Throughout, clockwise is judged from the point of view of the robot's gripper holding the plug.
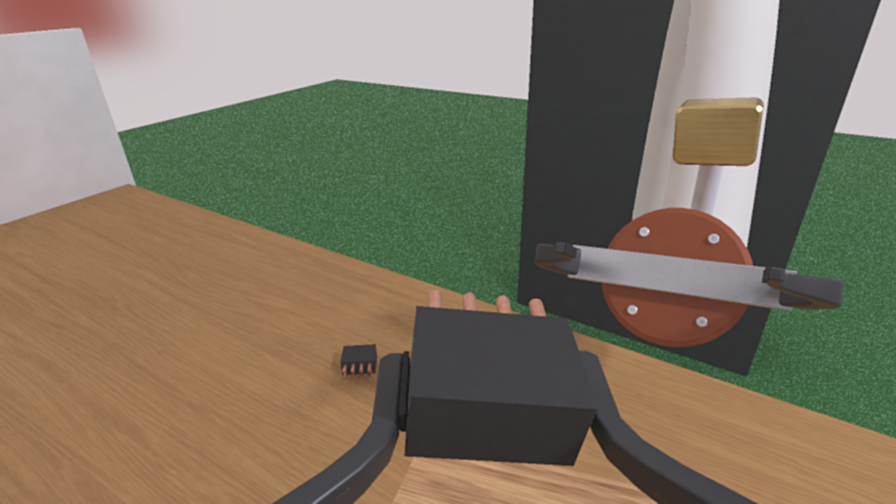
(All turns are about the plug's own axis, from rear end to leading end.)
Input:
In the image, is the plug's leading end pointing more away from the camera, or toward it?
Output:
Away
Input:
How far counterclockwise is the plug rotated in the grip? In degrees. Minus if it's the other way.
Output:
-7
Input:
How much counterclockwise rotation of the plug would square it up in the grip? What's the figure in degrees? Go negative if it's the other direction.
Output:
7
